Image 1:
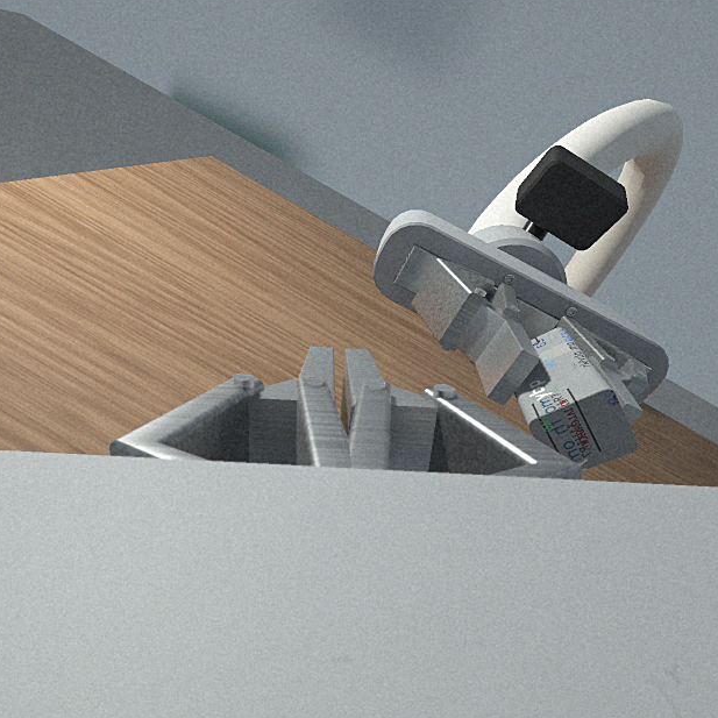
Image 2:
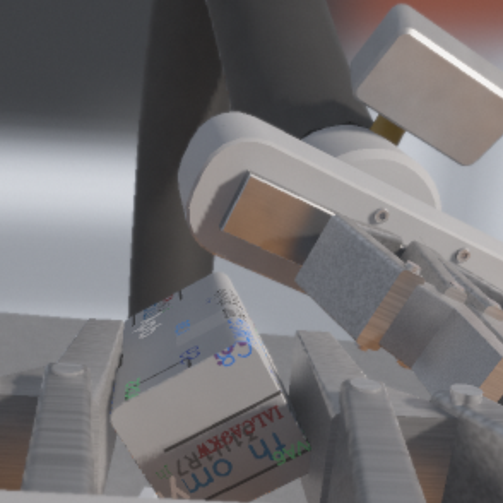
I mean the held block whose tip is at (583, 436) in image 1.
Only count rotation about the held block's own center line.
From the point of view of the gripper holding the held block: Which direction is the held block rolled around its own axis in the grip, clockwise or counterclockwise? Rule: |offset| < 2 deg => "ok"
counterclockwise
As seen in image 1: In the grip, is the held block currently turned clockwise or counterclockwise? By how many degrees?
31.7 deg clockwise
